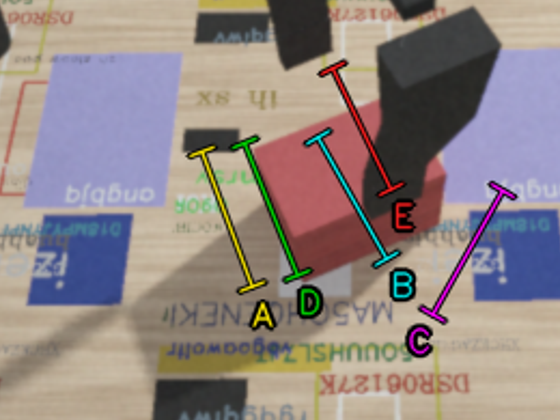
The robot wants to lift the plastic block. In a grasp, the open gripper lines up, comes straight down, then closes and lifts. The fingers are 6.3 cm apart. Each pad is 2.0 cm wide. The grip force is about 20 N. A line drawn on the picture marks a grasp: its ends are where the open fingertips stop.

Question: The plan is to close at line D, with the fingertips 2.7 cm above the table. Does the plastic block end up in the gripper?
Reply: Yes
